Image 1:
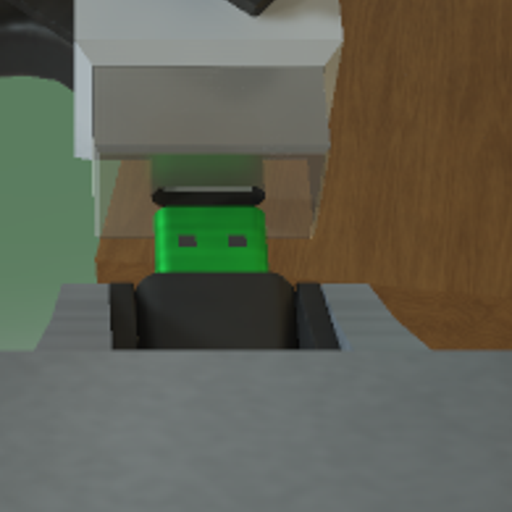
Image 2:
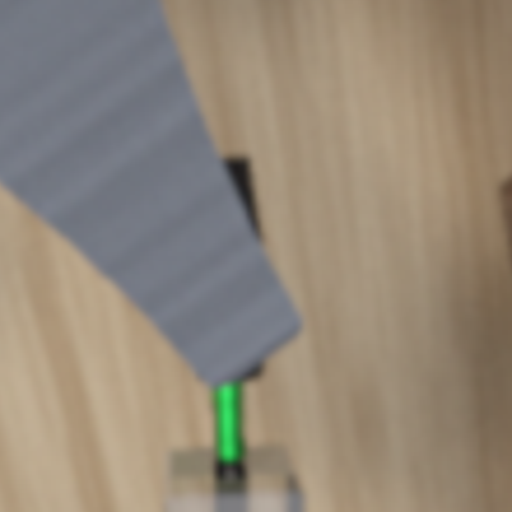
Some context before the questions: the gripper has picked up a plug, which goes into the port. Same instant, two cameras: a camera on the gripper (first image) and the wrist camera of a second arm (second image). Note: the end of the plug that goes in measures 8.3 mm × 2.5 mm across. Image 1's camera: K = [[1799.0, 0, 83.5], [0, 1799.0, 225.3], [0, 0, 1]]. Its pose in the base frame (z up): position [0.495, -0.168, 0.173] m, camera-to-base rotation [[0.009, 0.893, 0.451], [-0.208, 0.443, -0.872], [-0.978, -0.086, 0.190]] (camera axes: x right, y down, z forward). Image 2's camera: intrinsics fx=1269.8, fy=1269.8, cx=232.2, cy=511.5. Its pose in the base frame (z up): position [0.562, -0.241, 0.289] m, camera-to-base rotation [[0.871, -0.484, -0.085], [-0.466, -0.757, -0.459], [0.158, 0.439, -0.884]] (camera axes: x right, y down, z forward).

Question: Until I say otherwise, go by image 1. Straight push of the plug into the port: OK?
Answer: Yes. It's lined up and straight, so guide it straight in.
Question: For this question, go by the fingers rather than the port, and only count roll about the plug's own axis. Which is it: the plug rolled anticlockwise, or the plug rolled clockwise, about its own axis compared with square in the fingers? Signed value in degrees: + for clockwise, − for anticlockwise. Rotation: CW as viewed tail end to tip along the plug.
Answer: 0
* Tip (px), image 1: x=209, y=213
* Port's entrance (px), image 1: x=208, y=196
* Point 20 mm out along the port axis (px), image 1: x=220, y=431
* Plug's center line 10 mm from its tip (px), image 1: x=214, y=327
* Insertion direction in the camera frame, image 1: [0.00, -0.81, 0.58]
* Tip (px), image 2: x=229, y=450
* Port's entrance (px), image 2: x=230, y=468
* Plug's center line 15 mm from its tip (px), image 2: x=224, y=275
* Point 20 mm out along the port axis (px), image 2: x=223, y=233
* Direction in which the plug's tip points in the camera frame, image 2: [0.03, 0.96, 0.28]
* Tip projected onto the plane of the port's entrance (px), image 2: x=230, y=468
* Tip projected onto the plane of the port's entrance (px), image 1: x=208, y=196
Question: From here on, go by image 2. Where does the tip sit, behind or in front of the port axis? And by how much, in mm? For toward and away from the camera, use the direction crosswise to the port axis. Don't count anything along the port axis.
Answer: 0.0 mm
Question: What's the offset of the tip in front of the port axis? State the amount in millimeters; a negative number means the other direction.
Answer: 0.0
